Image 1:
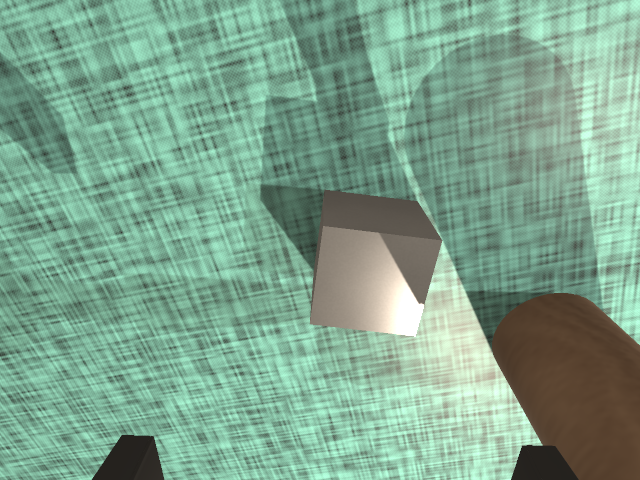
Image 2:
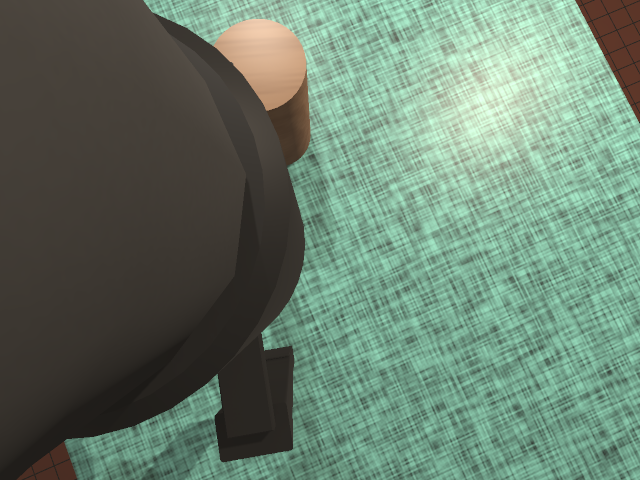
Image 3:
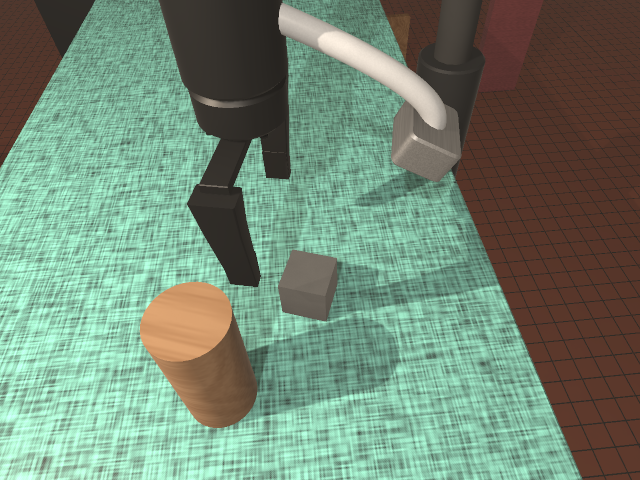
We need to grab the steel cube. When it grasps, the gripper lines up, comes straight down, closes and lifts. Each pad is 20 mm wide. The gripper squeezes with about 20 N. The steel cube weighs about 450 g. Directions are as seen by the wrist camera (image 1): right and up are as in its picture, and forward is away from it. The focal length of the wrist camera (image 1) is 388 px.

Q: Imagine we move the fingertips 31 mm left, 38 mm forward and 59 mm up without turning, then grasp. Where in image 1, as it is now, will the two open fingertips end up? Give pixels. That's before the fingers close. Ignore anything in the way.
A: (118, 249) and (381, 254)

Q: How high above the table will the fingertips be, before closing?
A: 22 mm

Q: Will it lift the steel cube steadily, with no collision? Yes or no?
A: No
